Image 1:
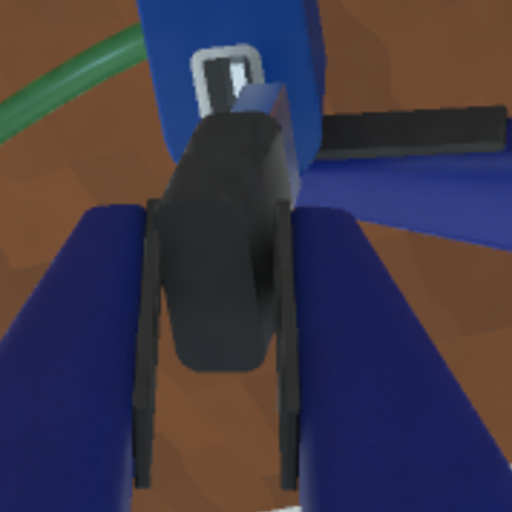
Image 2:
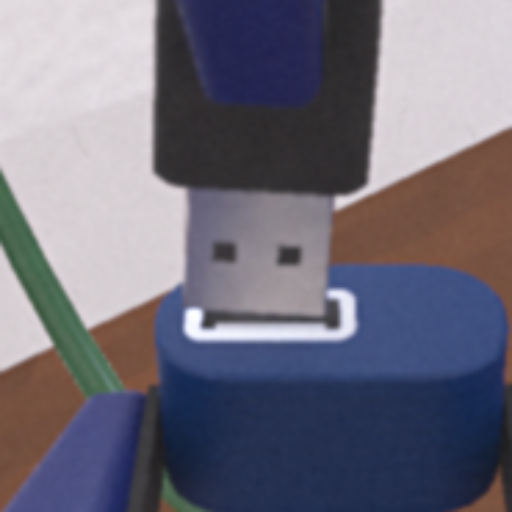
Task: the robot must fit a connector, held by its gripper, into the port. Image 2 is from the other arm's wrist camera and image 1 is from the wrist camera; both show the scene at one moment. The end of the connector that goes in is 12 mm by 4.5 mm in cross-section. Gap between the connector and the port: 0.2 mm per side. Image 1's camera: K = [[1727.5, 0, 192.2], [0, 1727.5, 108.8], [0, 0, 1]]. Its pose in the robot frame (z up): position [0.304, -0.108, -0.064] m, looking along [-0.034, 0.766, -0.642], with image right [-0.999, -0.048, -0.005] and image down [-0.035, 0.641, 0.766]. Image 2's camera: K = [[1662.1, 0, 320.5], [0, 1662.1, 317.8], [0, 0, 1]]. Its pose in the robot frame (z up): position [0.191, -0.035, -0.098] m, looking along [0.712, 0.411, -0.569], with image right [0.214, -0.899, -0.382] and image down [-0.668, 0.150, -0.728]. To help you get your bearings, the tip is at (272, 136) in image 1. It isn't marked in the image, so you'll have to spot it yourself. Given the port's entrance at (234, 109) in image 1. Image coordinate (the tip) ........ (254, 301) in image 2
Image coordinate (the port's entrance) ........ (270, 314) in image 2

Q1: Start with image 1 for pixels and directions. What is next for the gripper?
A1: Tilt the connector's tail end 7° to the right and 2° away from the viewer, pivoting on its tip. Shift the connector 4.2 mm to the left. Then guide it straight in.
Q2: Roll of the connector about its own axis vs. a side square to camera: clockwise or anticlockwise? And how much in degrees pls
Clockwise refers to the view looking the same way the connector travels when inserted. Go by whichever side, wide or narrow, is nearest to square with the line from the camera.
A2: 28° anticlockwise
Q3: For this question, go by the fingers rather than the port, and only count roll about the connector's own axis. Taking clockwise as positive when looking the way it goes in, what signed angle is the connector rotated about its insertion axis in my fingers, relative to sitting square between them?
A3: -9°
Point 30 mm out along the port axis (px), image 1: (209, 271)
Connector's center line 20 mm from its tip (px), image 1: (232, 232)
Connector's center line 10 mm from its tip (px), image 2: (260, 194)
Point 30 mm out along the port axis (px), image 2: (260, 1)
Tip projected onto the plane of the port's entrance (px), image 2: (256, 342)
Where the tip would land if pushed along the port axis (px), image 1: (274, 115)
